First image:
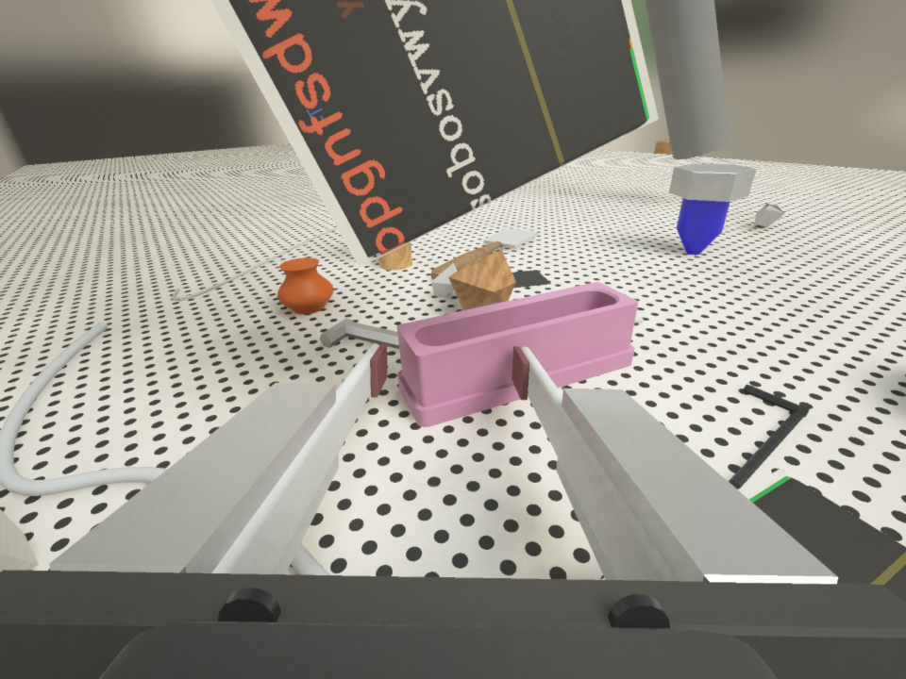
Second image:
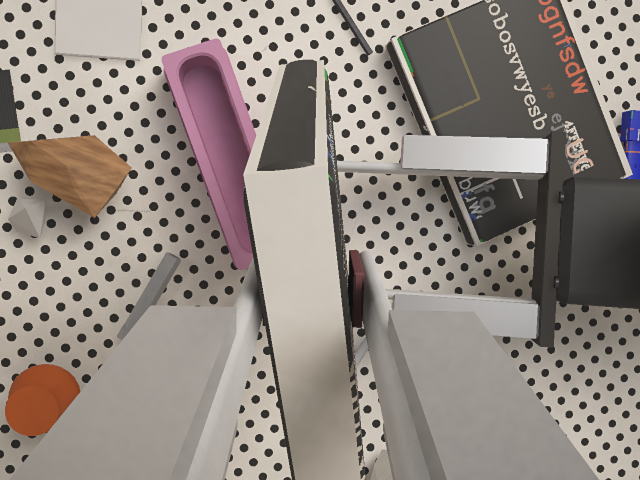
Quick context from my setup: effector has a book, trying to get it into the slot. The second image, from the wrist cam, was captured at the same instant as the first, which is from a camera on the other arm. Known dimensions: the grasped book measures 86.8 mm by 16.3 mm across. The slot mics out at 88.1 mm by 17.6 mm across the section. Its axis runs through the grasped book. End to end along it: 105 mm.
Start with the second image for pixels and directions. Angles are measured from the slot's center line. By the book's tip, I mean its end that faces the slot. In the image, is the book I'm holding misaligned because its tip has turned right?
Yes

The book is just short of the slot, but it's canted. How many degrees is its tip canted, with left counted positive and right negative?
-6°

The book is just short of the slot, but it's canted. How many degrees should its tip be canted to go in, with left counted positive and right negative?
+6°

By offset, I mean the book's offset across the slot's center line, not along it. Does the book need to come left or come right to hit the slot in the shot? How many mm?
Left, 31.9 mm

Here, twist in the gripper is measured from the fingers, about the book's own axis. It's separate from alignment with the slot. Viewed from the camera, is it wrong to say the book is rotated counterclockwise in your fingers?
No

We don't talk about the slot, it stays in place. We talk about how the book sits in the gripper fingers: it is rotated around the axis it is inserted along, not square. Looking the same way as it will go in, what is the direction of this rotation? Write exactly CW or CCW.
CCW

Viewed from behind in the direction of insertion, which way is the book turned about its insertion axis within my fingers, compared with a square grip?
Anticlockwise

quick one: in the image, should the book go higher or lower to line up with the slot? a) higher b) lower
a

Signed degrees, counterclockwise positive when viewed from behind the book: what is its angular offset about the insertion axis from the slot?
-12

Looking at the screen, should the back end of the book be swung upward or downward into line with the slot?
upward

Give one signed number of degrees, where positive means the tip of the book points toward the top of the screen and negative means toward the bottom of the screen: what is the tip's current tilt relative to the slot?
22

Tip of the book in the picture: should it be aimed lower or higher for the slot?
lower
